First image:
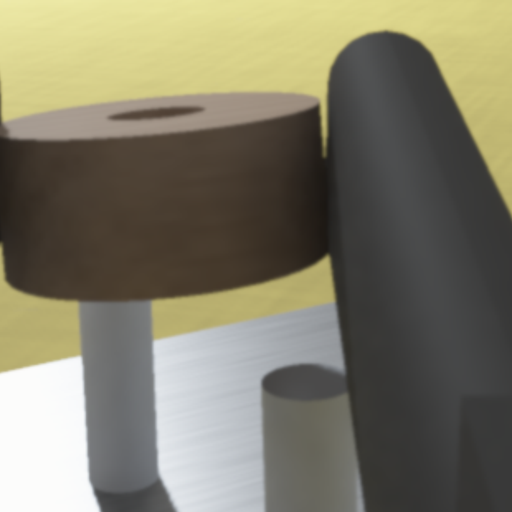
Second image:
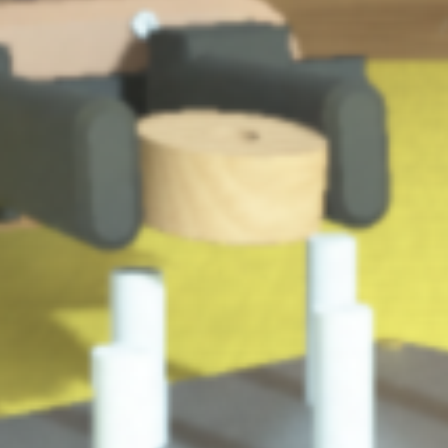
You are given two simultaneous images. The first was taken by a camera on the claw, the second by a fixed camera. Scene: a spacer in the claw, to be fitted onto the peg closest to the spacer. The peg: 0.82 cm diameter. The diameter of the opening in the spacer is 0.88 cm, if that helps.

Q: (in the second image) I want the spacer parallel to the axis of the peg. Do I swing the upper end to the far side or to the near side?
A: far side

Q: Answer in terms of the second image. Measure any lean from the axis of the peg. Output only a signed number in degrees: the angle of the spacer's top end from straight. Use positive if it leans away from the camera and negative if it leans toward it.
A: -5.1

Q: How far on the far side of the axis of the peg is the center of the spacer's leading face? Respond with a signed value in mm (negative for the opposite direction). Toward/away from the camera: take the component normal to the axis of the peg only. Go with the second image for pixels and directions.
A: -4.1

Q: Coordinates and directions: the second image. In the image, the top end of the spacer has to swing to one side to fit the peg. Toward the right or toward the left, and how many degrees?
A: Toward the left, 4.8°

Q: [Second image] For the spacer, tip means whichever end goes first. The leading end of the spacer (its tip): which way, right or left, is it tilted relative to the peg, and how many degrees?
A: Left, 4.8°
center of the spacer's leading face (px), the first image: [169, 261]
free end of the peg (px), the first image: [308, 381]
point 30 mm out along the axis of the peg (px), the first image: [300, 37]
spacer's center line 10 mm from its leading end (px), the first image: [159, 151]
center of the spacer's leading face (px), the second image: [224, 220]
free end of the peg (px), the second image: [137, 271]
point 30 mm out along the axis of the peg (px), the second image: [135, 77]
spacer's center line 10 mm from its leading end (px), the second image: [230, 156]
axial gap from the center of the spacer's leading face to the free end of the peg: 8.6 mm
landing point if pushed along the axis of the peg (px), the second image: [225, 275]
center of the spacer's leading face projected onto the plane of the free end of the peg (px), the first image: [173, 351]

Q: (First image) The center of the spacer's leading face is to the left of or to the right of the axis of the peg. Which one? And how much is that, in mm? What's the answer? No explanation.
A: left, 11.8 mm

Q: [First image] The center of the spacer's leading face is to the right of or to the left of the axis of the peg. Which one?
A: left
